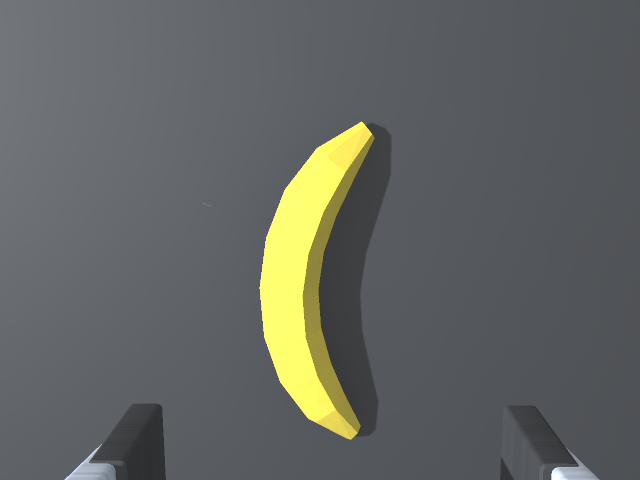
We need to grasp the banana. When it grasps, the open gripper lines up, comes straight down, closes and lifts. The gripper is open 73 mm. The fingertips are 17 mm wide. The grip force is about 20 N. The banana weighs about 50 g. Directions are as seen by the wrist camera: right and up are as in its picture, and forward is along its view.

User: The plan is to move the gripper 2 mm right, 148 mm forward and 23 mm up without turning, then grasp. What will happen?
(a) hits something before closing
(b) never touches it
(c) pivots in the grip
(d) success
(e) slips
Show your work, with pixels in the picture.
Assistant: Open fingertips: [250, 287] and [411, 288]
Their height above the table: 7 mm
Way in: clear.
The fingers overlap it by 16 mm from their tips.
Width at the pads: 27 mm
Once gripped, the pads press on it about 5° from head-on.
Weight: about 50 g
Center of mass: [306, 289], 8 mm horizontally from the middle of where it's gripped
The pads can hold that.
Answer: d

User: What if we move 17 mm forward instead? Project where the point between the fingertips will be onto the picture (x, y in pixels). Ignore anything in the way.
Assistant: [330, 422]

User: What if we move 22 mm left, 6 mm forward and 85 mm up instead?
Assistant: [234, 61]
